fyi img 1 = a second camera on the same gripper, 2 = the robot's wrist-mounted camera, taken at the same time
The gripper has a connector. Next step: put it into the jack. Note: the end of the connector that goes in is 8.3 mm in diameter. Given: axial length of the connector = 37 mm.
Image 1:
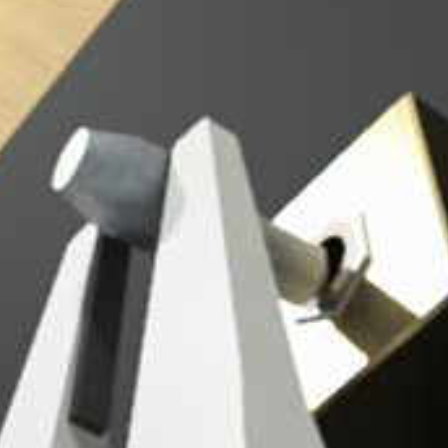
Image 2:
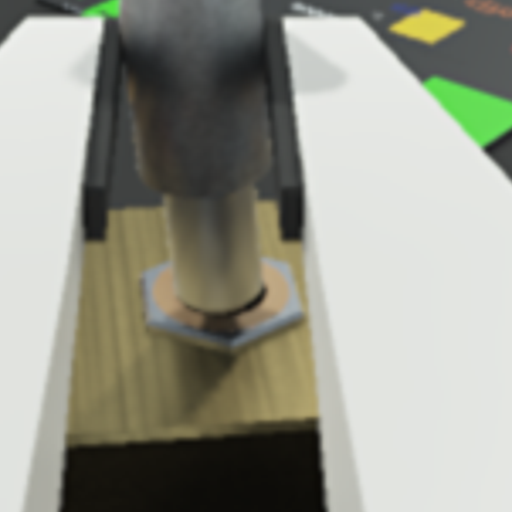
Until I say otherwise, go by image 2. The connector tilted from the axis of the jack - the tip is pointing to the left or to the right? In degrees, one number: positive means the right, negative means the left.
6
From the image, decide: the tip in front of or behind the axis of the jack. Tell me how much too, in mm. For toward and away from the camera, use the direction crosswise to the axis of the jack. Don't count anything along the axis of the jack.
3.4 mm in front
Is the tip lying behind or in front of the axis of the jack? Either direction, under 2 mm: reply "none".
In front
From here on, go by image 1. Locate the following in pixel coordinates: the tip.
(314, 279)
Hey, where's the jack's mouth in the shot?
(324, 264)
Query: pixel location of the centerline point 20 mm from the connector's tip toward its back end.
(185, 216)
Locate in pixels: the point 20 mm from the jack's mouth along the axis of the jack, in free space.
(207, 192)
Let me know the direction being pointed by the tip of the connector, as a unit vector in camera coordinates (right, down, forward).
[0.83, 0.48, 0.27]
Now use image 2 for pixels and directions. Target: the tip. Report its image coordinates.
(220, 295)
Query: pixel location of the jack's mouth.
(221, 290)
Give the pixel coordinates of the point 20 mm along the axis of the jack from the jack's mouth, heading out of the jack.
(222, 101)
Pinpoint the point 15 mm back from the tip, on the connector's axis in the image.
(204, 153)
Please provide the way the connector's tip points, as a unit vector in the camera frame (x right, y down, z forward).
[0.10, 0.92, 0.38]
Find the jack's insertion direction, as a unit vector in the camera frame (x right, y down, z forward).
[0.00, 0.92, 0.39]
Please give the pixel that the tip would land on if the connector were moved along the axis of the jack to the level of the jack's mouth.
(220, 311)
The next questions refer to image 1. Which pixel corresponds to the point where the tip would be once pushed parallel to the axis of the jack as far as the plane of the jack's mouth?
(324, 285)
